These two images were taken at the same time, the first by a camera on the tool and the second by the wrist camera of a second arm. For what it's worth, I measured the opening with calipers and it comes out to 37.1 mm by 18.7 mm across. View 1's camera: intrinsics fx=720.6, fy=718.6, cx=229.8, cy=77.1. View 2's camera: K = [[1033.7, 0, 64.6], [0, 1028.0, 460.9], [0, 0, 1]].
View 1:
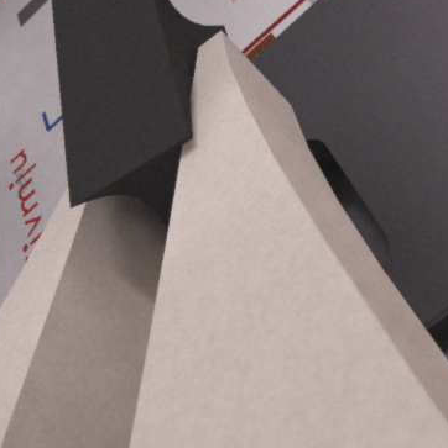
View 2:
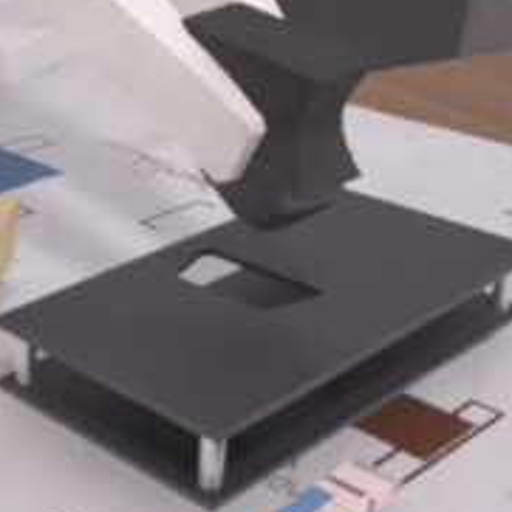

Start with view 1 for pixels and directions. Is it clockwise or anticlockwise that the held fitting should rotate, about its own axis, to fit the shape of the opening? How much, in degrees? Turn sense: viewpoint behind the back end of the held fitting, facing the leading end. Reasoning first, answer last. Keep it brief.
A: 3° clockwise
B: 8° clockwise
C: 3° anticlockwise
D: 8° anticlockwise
Across its leading end, its midline runs from x=245, y=191 to x=277, y=172
Matched to the opening, that would run from x=246, y=193 to x=276, y=170
So it's rolled about 8° clockwise
Answer: D
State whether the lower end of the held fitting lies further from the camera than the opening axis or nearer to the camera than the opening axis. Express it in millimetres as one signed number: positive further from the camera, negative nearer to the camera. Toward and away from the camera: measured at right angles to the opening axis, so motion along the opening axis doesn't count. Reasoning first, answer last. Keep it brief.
View 1: leading end at x=261, y=182, opening at x=316, y=218
View 2: leading end at x=257, y=218, opening at x=241, y=280
Let g be the gap along the axis, d the offset away from view 1's camera, and s the offset downward in view 1
s ≈ -1.3 mm
In view 1 it looks 11.1 mm out along the axis: 0.54 g + 0.84 d + 0.01 s = 11.1
In view 2 it looks 14.2 mm out along the axis: 0.91 g - 0.07 d + 0.42 s = 14.2
Solving: g = 16.4 mm, d = 2.7 mm
Answer: 2.7
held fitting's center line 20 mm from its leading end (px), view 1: x=197, y=127
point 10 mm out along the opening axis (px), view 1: x=288, y=204
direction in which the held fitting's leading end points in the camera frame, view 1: [0.52, 0.52, 0.68]
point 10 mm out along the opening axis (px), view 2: x=245, y=241
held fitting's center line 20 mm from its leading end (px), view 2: x=266, y=137
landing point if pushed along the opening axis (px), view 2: x=251, y=283
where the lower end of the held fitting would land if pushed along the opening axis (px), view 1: x=308, y=206
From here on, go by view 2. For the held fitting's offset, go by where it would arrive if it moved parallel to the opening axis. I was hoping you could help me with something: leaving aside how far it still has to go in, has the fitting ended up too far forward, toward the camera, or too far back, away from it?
forward
